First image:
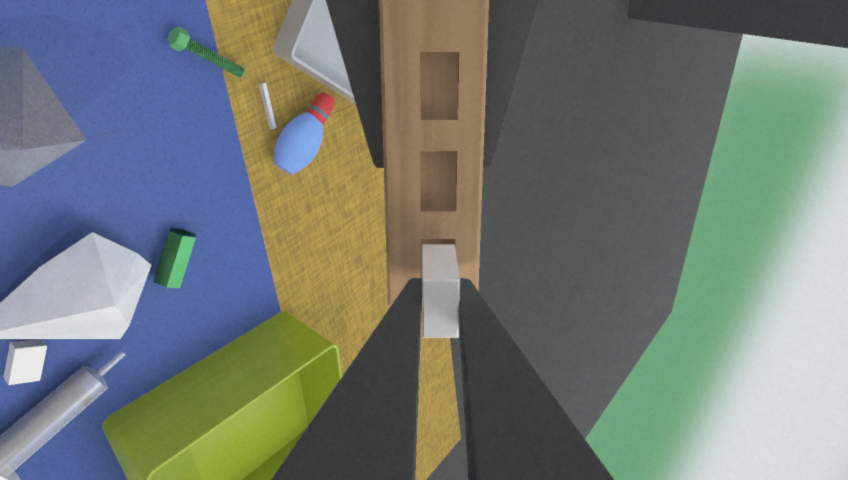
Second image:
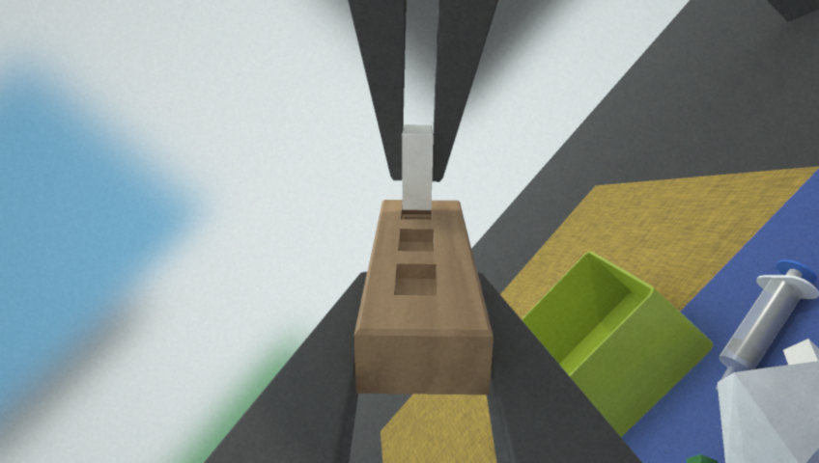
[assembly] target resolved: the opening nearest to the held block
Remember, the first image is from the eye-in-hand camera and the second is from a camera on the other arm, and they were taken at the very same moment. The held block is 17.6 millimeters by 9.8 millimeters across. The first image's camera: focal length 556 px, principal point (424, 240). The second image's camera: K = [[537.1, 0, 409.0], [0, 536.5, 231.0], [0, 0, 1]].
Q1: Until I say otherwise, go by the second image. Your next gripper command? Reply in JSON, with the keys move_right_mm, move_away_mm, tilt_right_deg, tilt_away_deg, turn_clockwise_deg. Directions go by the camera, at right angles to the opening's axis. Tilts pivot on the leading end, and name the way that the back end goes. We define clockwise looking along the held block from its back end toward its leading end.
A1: {"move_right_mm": 0.0, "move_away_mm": 0.0, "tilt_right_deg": 0, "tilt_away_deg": 0, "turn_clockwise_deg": 0}

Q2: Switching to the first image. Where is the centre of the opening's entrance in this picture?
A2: (438, 266)

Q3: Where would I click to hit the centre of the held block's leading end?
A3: (438, 270)

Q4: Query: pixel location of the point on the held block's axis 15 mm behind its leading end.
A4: (439, 291)

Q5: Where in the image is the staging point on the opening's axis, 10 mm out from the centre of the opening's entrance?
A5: (439, 279)

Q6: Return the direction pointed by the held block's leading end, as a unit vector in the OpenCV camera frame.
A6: [0.00, -0.36, 0.93]

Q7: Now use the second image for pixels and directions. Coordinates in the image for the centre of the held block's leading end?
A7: (416, 202)

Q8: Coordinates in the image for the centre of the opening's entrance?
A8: (416, 210)

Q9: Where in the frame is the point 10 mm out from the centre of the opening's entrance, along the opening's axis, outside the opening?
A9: (417, 183)

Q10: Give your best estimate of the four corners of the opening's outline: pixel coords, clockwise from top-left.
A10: (402, 202), (431, 203), (432, 219), (400, 219)

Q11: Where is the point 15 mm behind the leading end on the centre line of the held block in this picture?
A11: (417, 160)

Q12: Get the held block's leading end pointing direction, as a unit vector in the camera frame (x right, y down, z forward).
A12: [-0.01, 0.94, 0.35]

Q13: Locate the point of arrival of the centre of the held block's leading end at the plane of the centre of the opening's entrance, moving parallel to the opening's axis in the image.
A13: (416, 210)

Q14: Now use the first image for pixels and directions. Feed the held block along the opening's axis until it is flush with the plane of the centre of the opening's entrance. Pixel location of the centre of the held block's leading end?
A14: (438, 266)

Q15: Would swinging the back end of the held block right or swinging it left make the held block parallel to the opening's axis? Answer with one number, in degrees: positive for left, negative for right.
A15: 0
